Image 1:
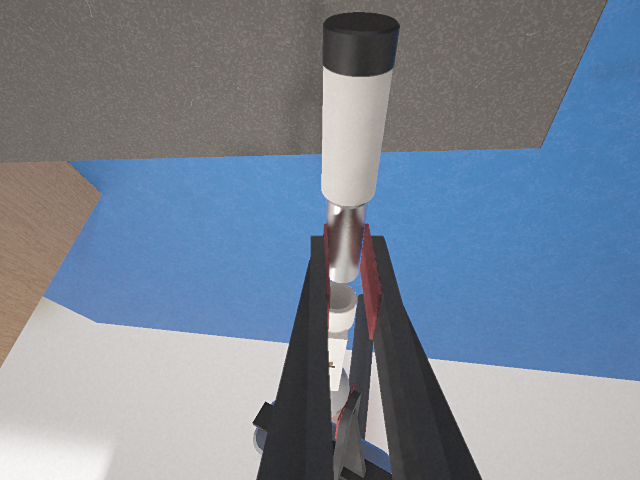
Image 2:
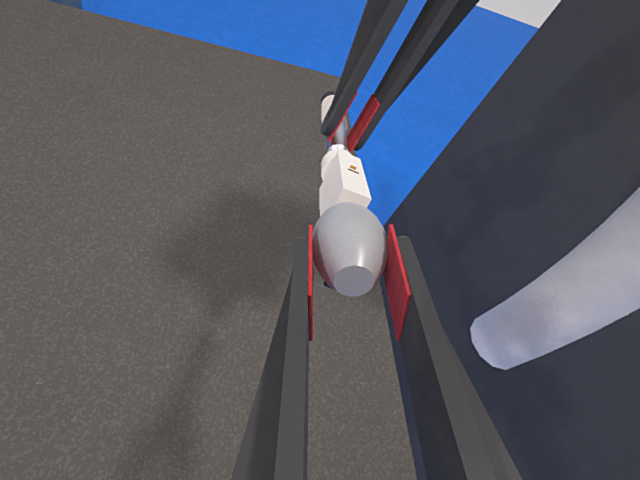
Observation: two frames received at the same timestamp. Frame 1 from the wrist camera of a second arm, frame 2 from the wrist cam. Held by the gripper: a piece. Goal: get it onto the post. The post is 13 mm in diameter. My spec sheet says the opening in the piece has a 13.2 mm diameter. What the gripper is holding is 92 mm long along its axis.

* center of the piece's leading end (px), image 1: x=336, y=296
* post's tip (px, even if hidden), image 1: x=341, y=273
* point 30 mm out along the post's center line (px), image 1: x=338, y=316
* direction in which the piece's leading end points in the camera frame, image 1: [0.05, -0.78, -0.62]
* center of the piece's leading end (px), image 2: x=337, y=164
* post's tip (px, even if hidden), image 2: x=337, y=157
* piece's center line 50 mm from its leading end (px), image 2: x=344, y=212
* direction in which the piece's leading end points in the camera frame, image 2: [0.01, -0.55, 0.84]
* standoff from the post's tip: 13 mm
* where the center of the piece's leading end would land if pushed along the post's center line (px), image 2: x=336, y=153
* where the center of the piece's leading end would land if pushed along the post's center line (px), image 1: x=337, y=276
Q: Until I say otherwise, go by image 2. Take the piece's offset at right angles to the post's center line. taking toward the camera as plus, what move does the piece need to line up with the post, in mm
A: -2 mm
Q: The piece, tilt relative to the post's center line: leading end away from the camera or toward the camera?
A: away
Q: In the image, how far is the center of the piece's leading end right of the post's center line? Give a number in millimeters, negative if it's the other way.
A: 0
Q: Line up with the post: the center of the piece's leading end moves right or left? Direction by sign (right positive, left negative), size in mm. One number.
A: 0
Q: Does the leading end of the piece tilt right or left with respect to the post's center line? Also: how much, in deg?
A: left, 1°
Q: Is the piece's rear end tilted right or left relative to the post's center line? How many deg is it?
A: right, 1°
